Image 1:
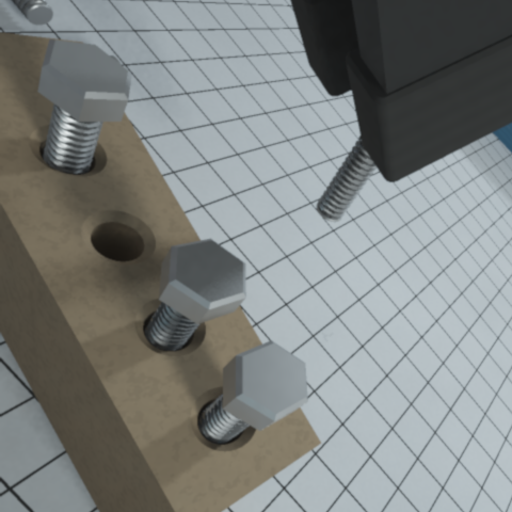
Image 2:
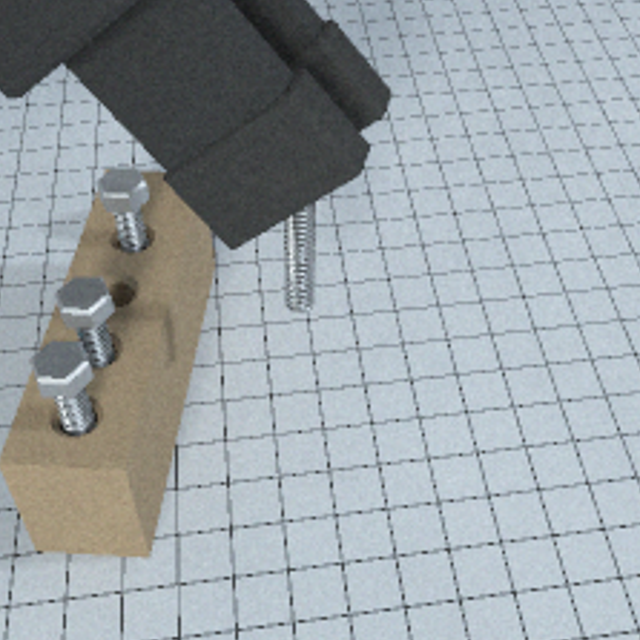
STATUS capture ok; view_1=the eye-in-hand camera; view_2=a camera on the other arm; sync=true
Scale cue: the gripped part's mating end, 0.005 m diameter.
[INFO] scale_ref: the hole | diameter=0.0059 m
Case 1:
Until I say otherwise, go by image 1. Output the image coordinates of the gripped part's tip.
x=328, y=212

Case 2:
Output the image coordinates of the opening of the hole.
x=120, y=237

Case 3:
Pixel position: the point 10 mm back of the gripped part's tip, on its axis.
x=356, y=170

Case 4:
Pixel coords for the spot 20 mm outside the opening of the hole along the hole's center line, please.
x=166, y=129

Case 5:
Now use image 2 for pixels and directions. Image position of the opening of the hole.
x=116, y=290

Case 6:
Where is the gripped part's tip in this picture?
x=299, y=304

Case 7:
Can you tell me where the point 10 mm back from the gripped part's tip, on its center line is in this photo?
x=299, y=258

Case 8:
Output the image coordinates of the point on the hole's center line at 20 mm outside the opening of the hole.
x=95, y=206

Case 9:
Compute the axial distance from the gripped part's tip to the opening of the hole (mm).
2

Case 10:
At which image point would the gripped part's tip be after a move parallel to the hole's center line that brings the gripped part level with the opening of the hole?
x=300, y=313

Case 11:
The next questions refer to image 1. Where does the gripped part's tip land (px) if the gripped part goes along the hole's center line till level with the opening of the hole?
x=321, y=219

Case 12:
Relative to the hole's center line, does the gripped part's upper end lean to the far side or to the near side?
Far side

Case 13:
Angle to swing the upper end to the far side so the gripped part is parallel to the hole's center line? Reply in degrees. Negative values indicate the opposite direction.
-6

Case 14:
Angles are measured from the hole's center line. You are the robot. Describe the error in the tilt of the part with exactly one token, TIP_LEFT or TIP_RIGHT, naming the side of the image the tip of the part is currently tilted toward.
TIP_RIGHT

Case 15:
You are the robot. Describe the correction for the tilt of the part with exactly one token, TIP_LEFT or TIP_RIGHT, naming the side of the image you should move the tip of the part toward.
TIP_LEFT

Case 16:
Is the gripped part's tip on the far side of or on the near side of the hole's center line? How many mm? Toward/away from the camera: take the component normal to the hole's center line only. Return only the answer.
25 mm to the far side
